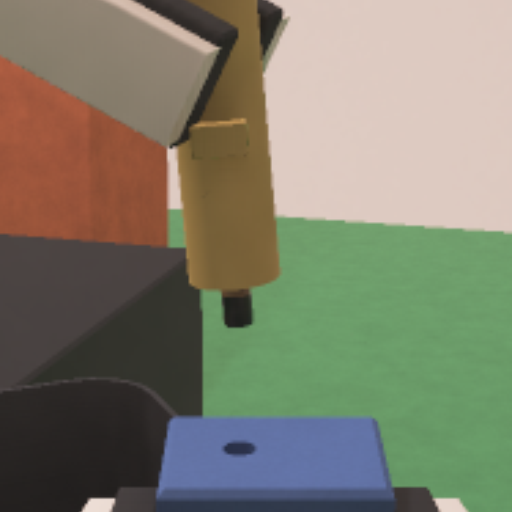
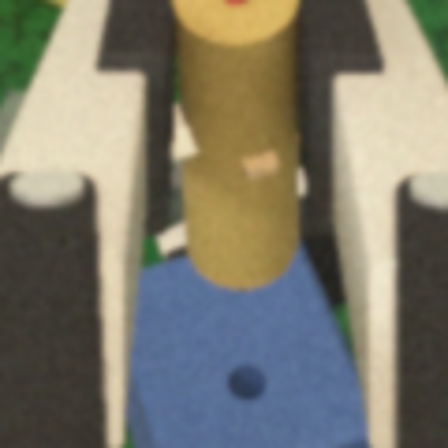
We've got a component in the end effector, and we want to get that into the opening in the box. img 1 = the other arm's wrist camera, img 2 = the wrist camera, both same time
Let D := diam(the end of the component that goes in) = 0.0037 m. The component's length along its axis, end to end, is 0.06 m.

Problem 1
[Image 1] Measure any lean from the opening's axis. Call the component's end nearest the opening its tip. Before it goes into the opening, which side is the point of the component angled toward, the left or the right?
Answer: It's angled toward the right.

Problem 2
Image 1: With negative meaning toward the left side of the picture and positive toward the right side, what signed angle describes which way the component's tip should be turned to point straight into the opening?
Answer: -4.9°

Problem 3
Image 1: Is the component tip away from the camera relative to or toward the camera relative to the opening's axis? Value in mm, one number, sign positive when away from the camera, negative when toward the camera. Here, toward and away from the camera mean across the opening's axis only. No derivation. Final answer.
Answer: 0.0

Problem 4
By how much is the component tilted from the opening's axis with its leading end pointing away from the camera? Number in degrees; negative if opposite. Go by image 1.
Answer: -1.1
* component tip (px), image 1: (238, 323)
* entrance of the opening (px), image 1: (239, 448)
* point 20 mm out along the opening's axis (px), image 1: (239, 293)
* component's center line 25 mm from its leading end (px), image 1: (220, 122)
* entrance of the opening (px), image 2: (247, 382)
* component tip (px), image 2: (242, 275)
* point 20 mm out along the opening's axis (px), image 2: (241, 248)
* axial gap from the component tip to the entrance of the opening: 16.2 mm
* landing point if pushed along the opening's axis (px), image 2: (247, 382)
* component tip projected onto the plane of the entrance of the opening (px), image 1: (239, 448)
